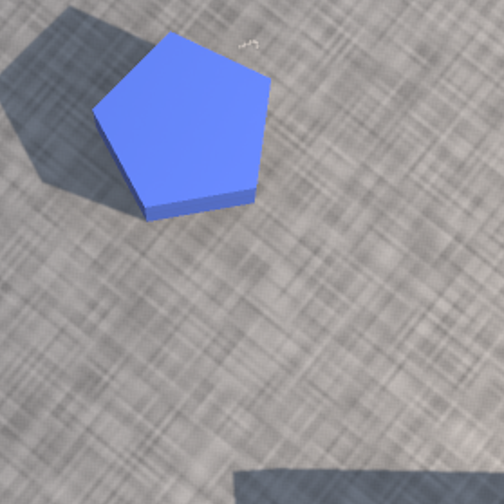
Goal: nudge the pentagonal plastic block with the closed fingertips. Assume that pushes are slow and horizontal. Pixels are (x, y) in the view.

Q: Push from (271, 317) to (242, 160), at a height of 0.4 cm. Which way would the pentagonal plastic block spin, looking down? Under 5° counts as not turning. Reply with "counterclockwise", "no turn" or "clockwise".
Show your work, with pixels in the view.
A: In the view, it goes mostly up.
The center of mass is at (187, 131). Projected to the push's height, it's at (187, 136).
The push's line passes right of the center of mass.
Pushing up, right of the center of mass, turns it counterclockwise.
Answer: counterclockwise
